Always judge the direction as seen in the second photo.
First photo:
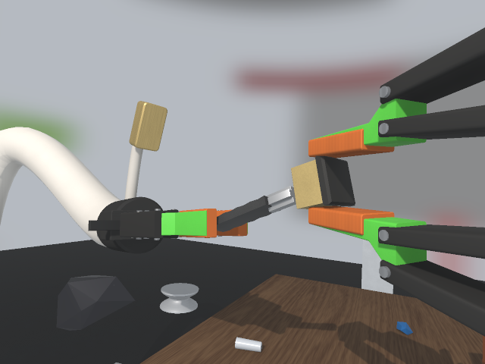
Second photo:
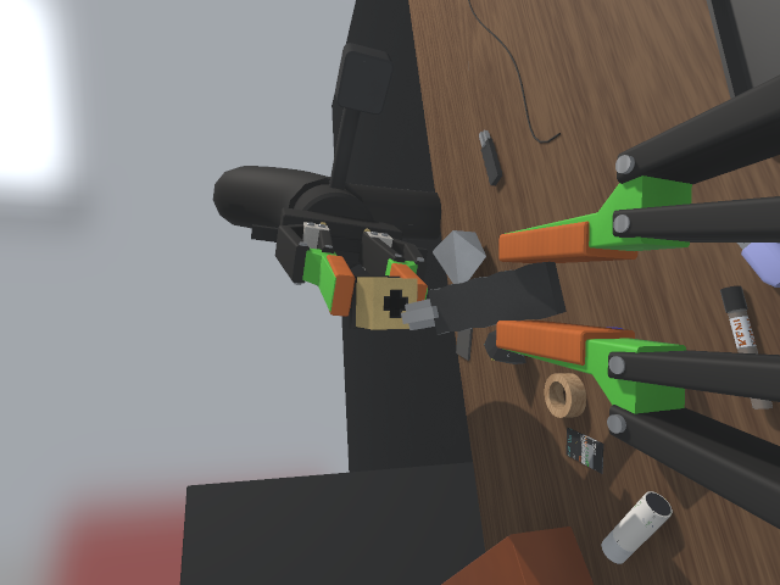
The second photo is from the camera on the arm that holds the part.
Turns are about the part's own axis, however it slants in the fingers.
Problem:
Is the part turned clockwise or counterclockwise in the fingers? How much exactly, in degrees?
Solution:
7 degrees counterclockwise
